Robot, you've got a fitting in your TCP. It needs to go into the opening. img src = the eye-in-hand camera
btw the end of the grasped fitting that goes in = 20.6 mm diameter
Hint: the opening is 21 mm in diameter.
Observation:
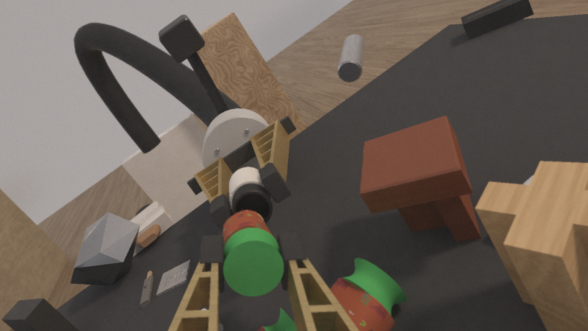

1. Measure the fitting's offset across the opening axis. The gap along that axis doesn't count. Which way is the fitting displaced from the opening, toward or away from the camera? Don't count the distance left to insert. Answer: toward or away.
away

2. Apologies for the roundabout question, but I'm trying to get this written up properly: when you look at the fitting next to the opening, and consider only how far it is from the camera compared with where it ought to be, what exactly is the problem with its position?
It's too far from the camera

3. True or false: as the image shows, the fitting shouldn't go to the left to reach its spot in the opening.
True
